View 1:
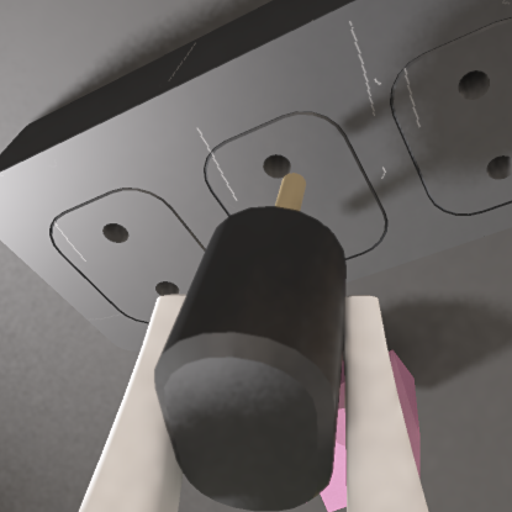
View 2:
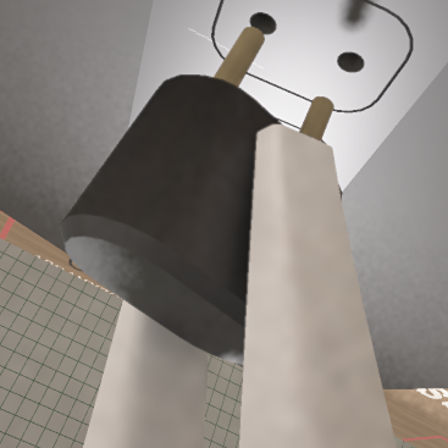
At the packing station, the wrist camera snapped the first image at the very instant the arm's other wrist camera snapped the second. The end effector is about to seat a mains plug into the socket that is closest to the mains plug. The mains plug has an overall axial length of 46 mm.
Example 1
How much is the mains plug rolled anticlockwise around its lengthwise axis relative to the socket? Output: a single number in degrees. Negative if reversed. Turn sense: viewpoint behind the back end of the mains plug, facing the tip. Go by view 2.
-25

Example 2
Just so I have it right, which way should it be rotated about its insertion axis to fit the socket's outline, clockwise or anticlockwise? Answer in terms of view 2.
Anticlockwise

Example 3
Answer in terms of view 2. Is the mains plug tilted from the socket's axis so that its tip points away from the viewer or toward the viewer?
toward

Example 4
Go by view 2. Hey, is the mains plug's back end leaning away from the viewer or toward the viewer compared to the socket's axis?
away

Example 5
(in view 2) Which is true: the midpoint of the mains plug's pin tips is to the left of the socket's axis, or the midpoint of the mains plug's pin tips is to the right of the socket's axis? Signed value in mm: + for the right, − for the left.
-1.3

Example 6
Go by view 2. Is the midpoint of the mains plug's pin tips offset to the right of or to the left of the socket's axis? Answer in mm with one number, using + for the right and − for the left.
-1.3

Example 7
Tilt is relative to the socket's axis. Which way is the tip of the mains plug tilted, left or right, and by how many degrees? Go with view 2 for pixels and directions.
Right, 5 degrees

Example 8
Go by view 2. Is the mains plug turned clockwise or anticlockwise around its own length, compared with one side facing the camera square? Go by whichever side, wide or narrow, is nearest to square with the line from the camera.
clockwise
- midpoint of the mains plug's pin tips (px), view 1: (296, 224)
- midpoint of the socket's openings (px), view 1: (299, 202)
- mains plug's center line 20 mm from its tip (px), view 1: (279, 296)
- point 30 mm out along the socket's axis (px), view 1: (291, 310)
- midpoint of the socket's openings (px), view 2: (307, 43)
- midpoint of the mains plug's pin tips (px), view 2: (290, 69)
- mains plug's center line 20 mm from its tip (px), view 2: (249, 151)
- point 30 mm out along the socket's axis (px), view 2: (265, 160)
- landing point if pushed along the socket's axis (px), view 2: (301, 38)
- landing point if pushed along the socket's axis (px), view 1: (298, 196)
